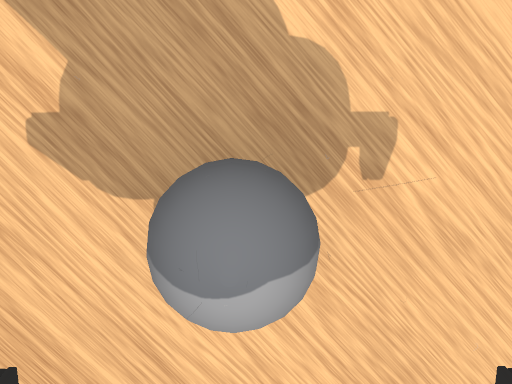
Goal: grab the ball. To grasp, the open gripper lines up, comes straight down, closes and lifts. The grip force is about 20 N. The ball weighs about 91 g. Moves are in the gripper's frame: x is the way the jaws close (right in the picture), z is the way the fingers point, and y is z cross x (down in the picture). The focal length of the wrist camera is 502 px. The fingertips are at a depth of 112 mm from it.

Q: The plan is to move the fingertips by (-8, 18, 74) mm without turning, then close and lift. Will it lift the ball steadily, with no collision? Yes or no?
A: No

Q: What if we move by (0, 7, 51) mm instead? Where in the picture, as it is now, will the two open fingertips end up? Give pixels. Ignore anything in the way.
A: (93, 304) and (419, 304)

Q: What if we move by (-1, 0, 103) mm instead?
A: (128, 234) and (379, 234)
